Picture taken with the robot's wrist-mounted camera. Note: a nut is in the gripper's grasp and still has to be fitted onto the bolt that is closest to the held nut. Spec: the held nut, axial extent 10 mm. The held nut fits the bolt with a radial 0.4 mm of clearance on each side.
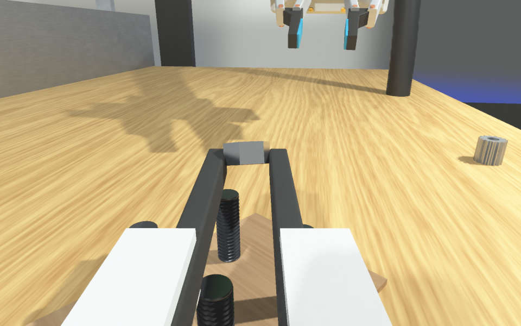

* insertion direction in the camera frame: [0.00, 0.93, 0.36]
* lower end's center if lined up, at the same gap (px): (225, 165)

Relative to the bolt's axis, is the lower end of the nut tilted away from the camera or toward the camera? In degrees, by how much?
toward, 21 degrees

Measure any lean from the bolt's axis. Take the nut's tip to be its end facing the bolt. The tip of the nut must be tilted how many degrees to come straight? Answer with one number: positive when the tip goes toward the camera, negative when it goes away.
-21°
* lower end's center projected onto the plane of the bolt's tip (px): (248, 192)
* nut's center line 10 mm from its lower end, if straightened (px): (247, 144)
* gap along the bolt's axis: 14.6 mm
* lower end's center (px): (247, 164)

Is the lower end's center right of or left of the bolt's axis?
right
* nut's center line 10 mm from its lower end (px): (246, 143)
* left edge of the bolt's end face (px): (214, 194)
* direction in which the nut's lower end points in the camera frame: [0.05, 1.00, 0.01]
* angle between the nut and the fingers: 111 degrees
